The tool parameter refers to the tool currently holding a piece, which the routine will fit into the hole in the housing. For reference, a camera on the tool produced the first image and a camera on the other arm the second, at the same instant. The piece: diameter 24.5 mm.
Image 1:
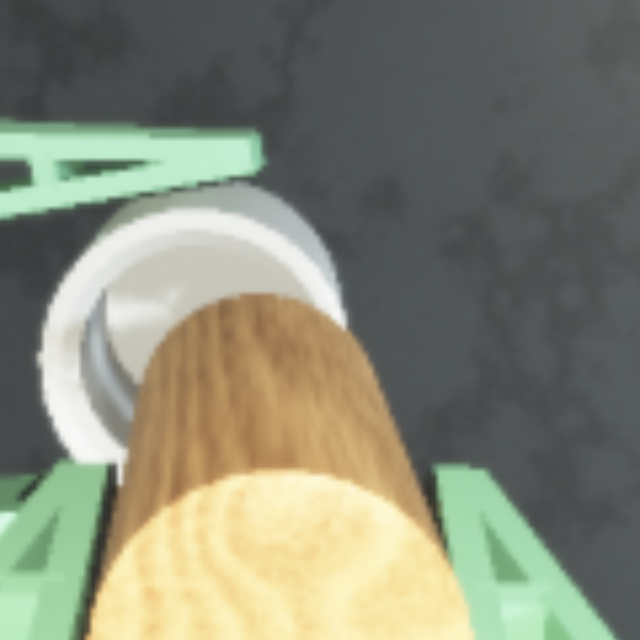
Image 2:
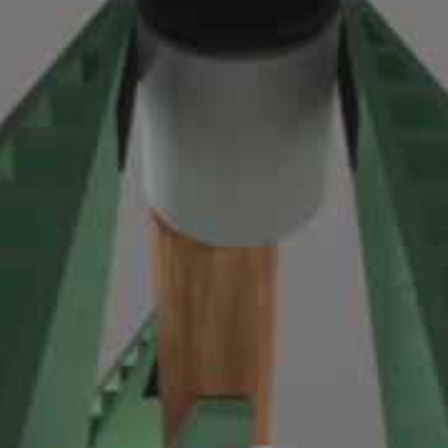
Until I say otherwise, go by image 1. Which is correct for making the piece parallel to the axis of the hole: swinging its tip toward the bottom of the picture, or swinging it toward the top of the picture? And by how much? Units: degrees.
0.1 deg up

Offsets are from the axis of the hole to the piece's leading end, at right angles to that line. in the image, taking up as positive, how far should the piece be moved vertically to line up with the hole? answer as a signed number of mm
+3.0 mm

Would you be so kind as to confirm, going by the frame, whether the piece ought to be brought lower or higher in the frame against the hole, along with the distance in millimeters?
Higher, 3.0 mm

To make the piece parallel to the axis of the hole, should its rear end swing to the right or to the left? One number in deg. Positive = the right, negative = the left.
-1.6

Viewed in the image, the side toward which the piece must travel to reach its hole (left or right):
Left

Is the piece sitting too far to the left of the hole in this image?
No
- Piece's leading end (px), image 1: (258, 414)
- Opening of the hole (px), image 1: (195, 363)
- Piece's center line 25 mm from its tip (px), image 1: (263, 468)
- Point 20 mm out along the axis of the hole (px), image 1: (187, 399)
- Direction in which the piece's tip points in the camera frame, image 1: [-0.02, -0.13, 0.99]
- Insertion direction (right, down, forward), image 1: [0.01, -0.13, 0.99]
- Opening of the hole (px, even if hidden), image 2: (236, 175)
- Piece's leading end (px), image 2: (214, 200)
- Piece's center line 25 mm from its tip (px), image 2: (215, 287)
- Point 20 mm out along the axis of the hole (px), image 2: (236, 254)
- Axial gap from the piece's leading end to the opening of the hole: 12.3 mm
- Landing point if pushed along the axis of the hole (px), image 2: (214, 151)
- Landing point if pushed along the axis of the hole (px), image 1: (259, 391)
